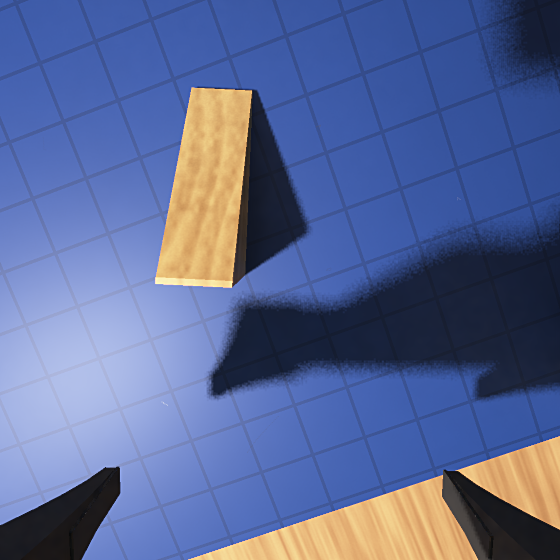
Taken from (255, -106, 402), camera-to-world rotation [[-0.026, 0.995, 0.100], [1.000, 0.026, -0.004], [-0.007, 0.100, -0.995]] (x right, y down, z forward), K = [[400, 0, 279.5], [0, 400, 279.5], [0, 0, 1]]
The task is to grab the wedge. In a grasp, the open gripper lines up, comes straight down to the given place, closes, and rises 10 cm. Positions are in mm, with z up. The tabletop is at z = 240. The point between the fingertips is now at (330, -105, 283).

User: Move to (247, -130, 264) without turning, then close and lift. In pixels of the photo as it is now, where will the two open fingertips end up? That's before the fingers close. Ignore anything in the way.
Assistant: (67, 213) and (361, 215)

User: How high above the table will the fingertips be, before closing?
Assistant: 24 mm

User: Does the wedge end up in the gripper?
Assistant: Yes.
